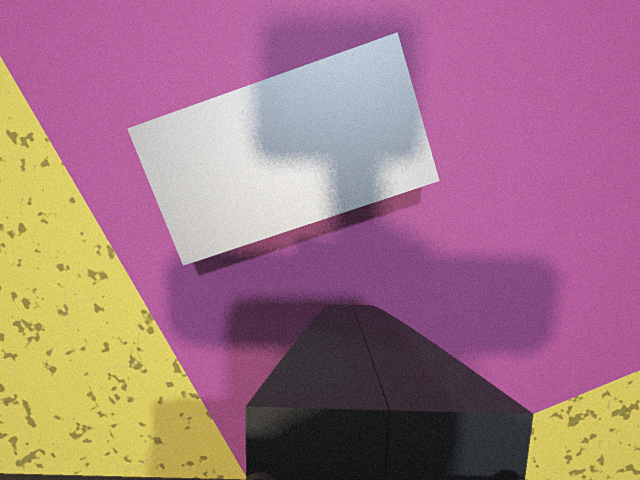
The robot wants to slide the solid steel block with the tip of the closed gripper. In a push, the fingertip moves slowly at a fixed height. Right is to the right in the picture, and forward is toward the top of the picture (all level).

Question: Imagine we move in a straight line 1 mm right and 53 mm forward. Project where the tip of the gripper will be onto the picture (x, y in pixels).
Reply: (355, 152)

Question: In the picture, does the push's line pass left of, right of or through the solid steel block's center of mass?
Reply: Right of it

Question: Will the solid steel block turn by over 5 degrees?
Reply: Yes
